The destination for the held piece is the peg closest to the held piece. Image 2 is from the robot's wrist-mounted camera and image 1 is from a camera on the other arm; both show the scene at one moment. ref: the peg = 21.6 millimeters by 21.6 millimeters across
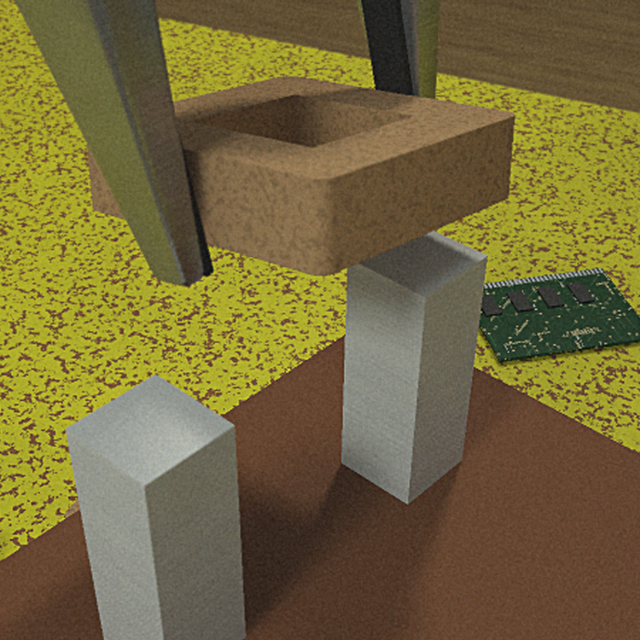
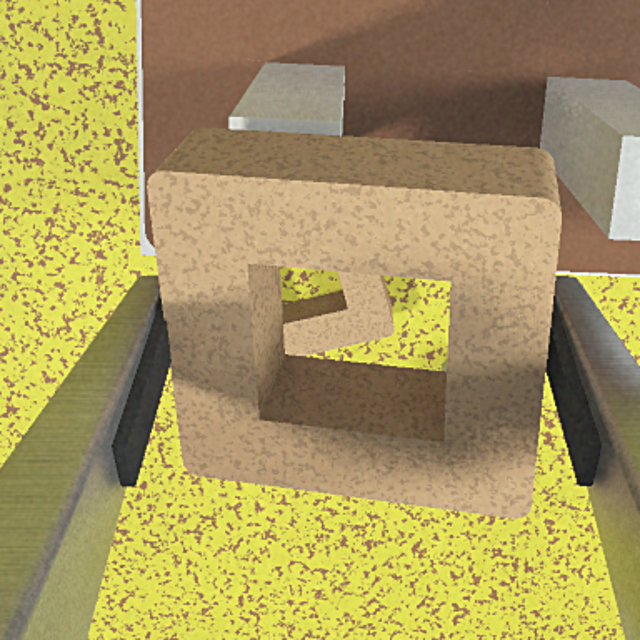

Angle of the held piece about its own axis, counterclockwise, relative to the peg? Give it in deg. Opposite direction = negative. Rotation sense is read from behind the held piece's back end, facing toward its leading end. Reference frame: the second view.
+3
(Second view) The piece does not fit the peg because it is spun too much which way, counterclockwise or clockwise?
counterclockwise
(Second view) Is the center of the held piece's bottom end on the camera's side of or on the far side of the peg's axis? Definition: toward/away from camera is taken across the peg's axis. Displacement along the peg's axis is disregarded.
far side
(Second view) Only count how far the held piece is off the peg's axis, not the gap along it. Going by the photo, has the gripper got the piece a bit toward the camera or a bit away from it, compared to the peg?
A bit away from the camera, 17.2 mm.
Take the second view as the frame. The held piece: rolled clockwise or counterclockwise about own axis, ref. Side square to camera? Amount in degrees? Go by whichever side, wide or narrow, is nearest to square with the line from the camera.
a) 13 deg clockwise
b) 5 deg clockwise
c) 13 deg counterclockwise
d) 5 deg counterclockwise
c
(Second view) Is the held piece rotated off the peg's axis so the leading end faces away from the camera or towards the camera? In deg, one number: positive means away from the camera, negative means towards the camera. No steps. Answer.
-10
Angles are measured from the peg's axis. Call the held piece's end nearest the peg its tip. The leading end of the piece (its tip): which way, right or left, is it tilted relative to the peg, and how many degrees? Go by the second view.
Right, 9°
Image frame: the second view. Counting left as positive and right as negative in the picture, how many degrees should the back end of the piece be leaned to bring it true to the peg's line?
-9°
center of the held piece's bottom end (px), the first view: [302, 202]
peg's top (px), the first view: [417, 256]
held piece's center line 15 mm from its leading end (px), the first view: [302, 131]
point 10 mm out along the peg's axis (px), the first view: [420, 216]
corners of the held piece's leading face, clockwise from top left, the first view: [86, 209], [288, 148], [514, 196], [323, 279]
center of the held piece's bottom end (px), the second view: [365, 293]
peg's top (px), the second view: [283, 172]
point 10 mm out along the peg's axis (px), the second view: [278, 189]
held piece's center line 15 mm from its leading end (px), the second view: [351, 345]
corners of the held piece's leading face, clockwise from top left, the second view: [186, 125], [555, 148], [526, 443], [215, 406]
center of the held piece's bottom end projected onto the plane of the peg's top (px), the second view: [364, 262]
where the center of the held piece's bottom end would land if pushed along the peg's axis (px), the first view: [302, 256]
